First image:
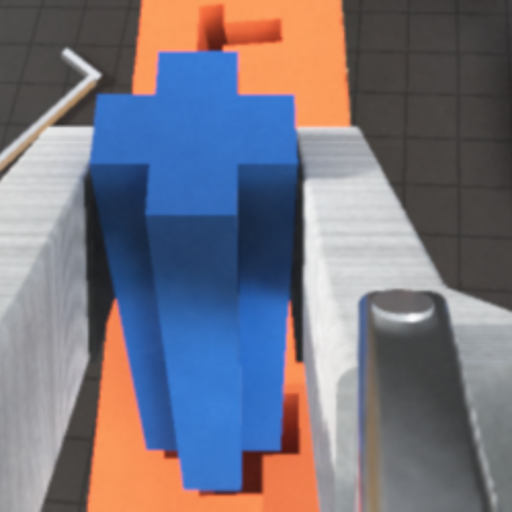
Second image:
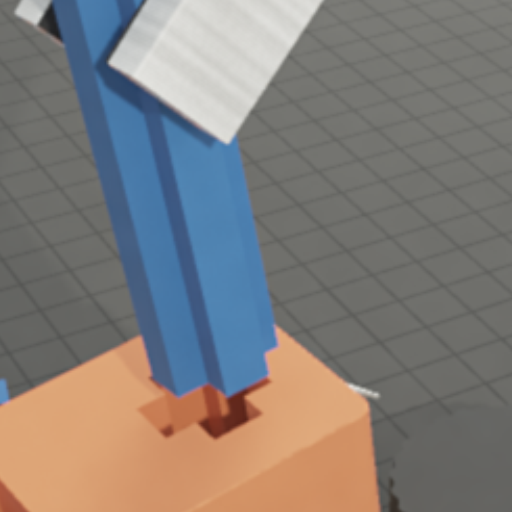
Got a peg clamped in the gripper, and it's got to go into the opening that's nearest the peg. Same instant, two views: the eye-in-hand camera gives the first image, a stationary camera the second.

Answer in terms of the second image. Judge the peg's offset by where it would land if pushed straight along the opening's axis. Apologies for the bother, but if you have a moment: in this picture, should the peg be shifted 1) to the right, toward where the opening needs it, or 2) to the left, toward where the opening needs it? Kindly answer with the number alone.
2
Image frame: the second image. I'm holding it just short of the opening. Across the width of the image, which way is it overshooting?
To the right.
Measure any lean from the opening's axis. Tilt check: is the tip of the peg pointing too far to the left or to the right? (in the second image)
right
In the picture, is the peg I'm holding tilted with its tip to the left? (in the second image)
No
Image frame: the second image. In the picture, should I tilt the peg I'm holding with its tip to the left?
Yes
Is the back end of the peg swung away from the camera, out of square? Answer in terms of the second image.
Yes
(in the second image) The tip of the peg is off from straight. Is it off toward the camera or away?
toward
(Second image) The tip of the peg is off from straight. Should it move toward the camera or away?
away
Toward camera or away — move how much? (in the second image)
0.7 mm away from the camera.
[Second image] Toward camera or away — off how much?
0.7 mm toward the camera.
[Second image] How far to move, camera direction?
0.7 mm away from the camera.
